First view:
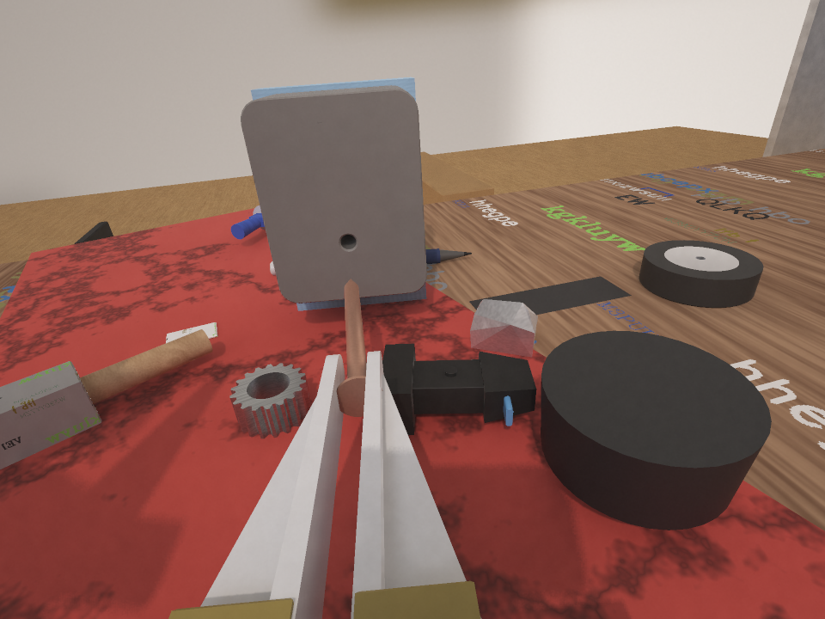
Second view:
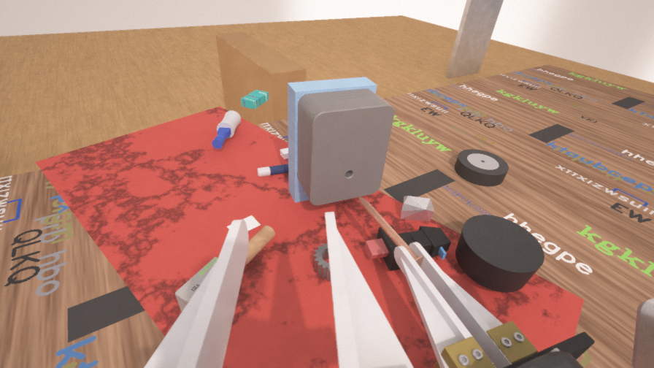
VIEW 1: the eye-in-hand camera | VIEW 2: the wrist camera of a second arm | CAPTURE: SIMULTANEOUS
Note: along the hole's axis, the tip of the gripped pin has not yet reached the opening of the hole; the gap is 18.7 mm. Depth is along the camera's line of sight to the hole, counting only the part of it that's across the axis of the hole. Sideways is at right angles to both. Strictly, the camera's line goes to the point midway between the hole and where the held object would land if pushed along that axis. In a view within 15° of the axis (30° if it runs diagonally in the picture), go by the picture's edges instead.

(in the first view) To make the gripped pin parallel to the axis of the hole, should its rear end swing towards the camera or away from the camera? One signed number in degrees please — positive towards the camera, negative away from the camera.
-1.7
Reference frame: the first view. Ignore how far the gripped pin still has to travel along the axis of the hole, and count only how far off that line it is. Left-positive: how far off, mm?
-2.6 mm
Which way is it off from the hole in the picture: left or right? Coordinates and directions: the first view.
Right
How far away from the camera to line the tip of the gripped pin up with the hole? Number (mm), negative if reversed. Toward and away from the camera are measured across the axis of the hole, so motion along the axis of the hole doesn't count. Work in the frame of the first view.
-8.7
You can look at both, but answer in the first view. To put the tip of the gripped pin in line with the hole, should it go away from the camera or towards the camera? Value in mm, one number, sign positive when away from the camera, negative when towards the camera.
-8.7
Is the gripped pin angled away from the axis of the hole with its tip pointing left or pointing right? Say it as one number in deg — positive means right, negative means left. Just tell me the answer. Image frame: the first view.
-3.8
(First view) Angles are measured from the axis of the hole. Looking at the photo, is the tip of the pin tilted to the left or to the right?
To the left.
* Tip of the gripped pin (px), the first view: (350, 279)
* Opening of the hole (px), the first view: (348, 242)
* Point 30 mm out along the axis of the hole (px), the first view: (344, 270)
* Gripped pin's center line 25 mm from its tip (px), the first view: (352, 308)
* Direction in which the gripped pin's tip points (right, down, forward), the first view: [-0.15, -0.46, 0.88]
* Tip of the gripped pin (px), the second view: (358, 196)
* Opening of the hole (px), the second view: (349, 174)
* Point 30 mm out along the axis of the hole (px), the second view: (366, 196)
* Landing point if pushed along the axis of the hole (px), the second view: (348, 183)
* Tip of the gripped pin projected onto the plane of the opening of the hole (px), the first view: (352, 262)
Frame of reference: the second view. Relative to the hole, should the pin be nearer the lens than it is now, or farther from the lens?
Nearer
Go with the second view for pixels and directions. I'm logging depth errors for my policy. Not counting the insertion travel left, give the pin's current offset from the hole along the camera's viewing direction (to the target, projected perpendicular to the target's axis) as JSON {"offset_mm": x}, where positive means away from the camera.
{"offset_mm": 7.8}
